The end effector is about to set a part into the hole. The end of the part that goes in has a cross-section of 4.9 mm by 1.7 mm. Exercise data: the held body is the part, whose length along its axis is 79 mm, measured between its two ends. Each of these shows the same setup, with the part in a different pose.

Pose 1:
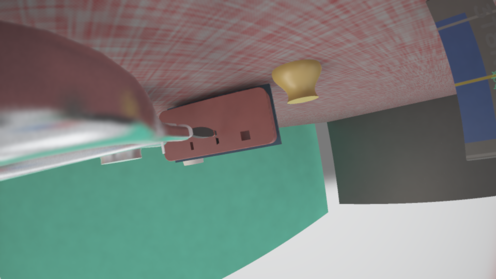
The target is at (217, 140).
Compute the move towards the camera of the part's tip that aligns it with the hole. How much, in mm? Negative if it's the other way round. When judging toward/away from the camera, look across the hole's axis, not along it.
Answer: -0.6
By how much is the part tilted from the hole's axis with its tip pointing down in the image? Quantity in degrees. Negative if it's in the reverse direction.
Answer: 0
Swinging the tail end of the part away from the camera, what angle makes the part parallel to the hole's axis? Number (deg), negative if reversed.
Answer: -5
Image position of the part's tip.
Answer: (215, 133)
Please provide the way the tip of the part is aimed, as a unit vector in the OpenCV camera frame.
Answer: [0.31, -0.01, 0.95]

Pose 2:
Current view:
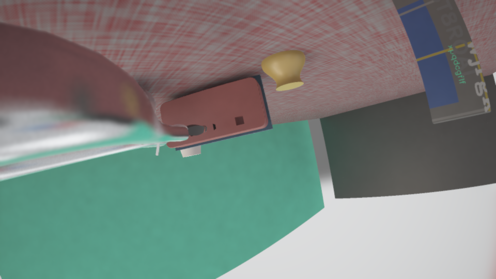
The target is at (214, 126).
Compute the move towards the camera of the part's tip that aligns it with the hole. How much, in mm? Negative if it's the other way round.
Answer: -1.0
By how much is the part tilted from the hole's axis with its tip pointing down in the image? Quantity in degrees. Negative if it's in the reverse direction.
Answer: -3
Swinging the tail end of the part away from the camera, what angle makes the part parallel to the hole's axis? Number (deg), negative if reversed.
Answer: 1
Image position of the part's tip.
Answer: (205, 129)
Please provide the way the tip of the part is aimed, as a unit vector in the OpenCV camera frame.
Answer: [0.18, -0.07, 0.98]

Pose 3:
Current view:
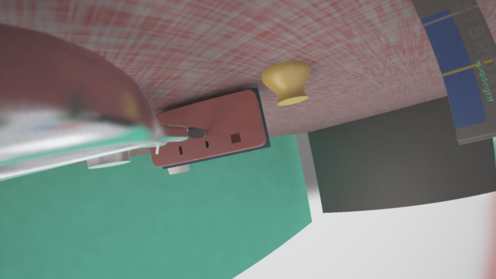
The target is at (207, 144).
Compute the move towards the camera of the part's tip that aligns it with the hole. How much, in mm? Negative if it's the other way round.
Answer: 1.8
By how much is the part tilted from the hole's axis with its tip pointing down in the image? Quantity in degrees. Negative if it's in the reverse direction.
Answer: -4
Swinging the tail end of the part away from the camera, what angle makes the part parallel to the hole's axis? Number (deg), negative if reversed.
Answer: -3
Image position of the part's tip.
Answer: (206, 133)
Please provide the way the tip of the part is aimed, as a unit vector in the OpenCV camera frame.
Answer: [0.19, -0.01, 0.98]

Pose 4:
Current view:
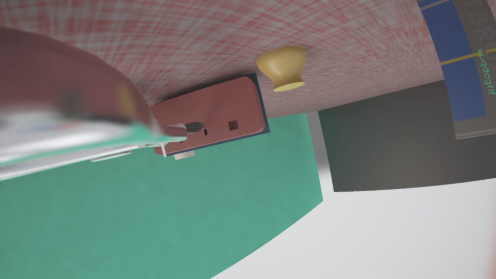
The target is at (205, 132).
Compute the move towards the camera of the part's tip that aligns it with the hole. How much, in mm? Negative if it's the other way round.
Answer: 0.8
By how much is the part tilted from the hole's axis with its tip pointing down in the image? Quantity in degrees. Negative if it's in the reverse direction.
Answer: -4
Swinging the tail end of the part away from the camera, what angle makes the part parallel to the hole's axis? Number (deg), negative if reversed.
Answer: 1
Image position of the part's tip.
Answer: (203, 125)
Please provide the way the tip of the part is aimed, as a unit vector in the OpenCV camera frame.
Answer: [0.16, -0.13, 0.98]

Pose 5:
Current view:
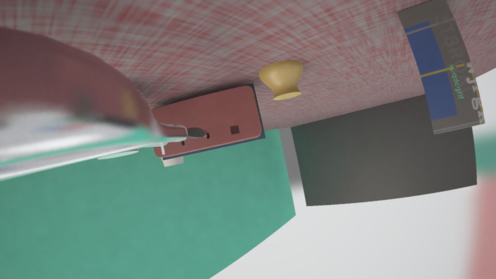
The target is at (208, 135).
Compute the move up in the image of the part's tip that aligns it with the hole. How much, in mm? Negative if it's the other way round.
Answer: -1.1
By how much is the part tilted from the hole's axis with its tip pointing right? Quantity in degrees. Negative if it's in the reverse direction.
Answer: 8
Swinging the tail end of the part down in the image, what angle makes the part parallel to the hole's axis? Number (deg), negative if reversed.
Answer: -2
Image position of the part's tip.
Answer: (206, 133)
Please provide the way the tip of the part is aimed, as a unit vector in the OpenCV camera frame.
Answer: [0.19, -0.01, 0.98]

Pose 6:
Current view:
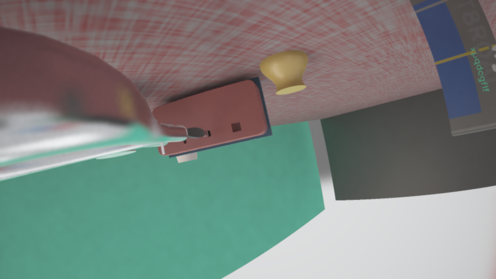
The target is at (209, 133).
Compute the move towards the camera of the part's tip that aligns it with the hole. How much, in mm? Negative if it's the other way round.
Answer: 0.0
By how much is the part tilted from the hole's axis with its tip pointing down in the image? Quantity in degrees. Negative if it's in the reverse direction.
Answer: 0
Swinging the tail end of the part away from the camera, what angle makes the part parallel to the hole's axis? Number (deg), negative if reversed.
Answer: 0
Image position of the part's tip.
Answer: (206, 133)
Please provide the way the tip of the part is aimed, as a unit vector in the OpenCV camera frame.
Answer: [0.19, -0.01, 0.98]

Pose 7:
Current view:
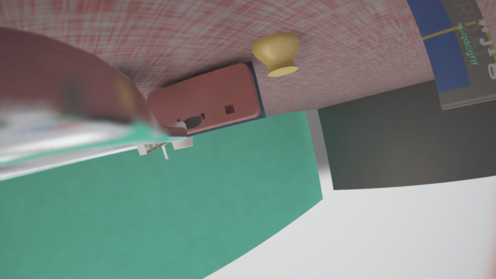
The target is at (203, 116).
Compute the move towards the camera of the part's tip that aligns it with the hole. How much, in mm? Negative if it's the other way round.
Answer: -3.5
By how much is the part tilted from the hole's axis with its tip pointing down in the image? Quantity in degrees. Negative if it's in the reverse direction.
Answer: -10
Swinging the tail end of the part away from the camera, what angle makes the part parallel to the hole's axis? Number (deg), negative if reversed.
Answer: 3
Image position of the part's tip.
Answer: (202, 118)
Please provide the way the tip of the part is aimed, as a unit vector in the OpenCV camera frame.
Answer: [0.15, -0.23, 0.96]

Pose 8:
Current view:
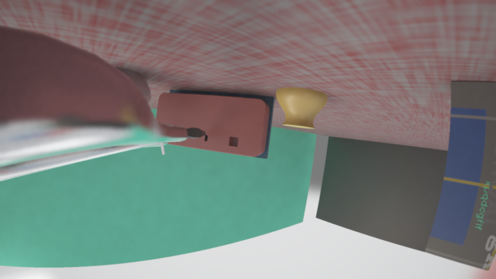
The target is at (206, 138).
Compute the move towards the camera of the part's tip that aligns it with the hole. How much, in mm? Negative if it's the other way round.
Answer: -0.4
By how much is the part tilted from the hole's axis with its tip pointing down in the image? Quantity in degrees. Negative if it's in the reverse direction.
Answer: 0
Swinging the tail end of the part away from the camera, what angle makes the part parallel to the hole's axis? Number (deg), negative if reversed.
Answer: 3
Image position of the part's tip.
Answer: (204, 133)
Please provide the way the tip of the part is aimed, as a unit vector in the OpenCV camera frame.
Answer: [0.17, -0.01, 0.99]
